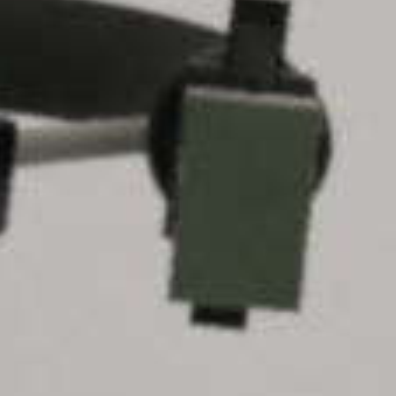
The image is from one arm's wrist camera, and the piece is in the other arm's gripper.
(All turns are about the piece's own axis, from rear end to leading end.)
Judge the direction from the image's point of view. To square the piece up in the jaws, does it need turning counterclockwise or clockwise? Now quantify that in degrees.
clockwise, 2°
